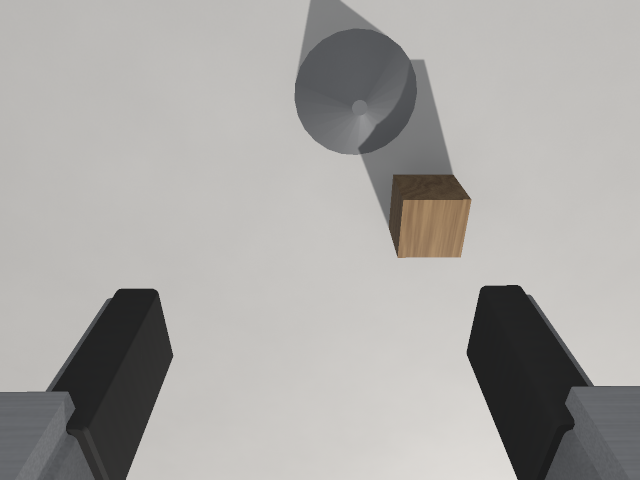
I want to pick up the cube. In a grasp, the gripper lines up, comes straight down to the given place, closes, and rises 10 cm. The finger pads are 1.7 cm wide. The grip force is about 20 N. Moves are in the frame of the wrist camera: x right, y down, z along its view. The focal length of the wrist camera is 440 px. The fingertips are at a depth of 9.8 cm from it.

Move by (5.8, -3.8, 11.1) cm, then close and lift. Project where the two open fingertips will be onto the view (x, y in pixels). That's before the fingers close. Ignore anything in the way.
(371, 198) and (514, 197)

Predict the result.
It's held firmly, and lifts cleanly.
